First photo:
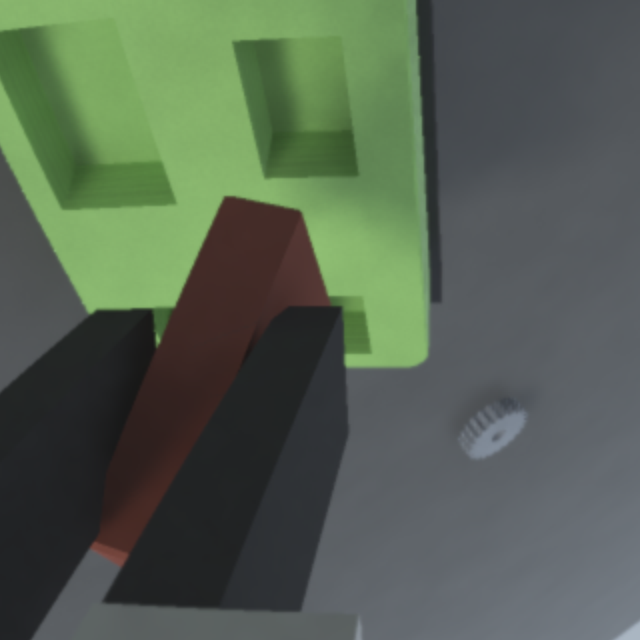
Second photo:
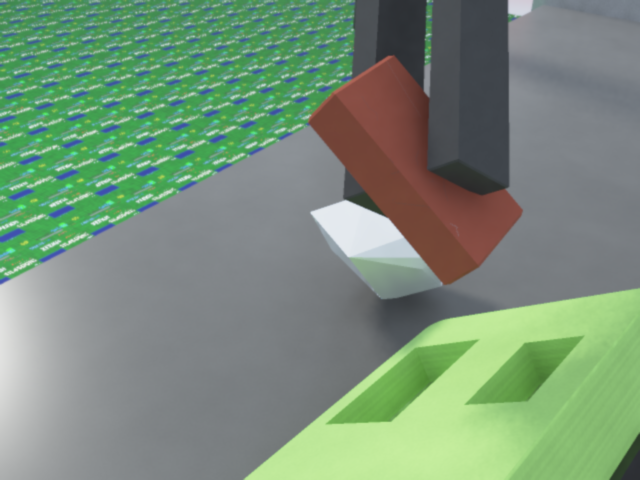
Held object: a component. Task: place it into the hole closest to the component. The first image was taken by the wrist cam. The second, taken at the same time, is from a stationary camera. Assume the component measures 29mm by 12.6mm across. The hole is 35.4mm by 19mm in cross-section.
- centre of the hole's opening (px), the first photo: (299, 112)
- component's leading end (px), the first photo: (283, 249)
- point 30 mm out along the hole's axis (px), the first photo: (278, 239)
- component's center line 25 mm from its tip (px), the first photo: (226, 390)
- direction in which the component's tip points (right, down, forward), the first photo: [0.27, -0.89, 0.37]
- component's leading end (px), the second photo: (486, 249)
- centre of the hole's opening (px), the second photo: (526, 369)
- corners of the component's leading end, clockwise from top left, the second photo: (493, 233), (521, 215), (479, 267), (449, 284)
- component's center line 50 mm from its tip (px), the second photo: (362, 100)
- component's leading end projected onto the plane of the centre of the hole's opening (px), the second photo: (534, 365)
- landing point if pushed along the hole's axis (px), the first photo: (305, 104)
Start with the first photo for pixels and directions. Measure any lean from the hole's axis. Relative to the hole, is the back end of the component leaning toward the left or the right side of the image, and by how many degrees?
Toward the left side, 13 degrees
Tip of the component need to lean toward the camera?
No
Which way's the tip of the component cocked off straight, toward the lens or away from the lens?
Toward
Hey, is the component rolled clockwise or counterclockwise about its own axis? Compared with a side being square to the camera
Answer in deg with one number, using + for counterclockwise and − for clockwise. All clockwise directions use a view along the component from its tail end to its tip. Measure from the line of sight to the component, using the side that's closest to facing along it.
22
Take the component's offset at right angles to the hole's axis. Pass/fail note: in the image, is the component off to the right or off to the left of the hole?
Off to the right
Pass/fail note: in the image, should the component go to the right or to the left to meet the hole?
To the left
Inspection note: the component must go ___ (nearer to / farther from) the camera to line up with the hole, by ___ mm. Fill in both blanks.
Farther from, 2.2 mm
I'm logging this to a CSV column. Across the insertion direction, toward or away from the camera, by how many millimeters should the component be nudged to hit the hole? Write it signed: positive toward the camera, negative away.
-2.2
